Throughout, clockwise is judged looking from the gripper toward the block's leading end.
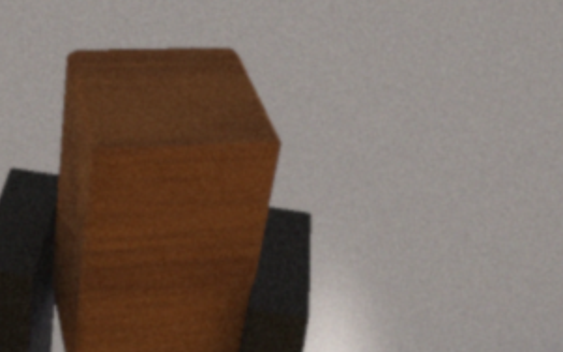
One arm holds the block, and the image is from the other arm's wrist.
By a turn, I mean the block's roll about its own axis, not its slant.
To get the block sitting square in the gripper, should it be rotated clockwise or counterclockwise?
counterclockwise
